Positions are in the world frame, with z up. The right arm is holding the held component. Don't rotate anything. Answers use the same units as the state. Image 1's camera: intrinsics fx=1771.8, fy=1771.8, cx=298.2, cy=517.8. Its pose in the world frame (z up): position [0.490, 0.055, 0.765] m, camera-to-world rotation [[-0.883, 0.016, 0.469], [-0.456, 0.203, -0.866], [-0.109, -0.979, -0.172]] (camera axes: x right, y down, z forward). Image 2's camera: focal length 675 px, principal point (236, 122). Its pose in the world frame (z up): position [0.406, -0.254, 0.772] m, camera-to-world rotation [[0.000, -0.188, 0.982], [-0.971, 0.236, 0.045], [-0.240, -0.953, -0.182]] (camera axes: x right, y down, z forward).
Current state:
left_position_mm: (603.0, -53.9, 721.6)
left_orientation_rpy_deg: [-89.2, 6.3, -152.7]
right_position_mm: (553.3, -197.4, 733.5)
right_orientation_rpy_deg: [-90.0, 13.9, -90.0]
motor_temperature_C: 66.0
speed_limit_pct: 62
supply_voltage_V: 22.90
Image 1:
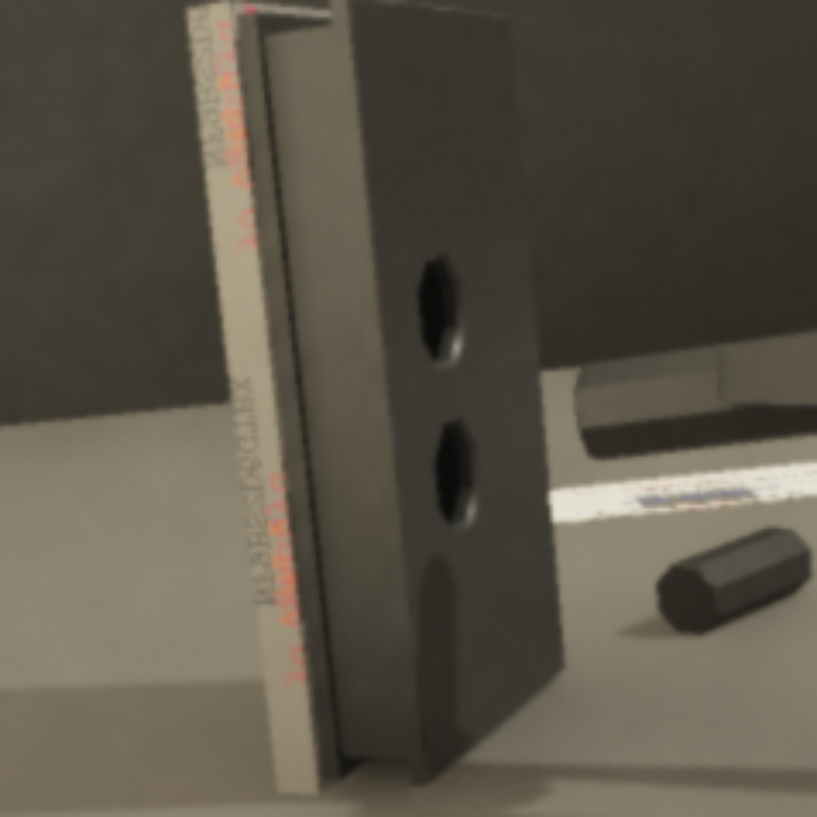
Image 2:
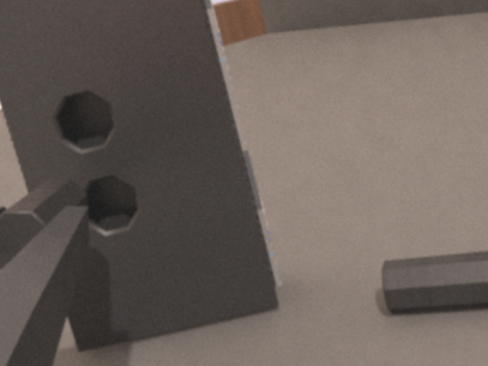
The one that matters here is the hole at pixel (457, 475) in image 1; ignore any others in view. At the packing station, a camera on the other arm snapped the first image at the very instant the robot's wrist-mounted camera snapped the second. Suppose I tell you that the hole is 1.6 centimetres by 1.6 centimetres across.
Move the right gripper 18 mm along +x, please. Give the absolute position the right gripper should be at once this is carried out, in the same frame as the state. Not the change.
(571.3, -197.4, 733.5)
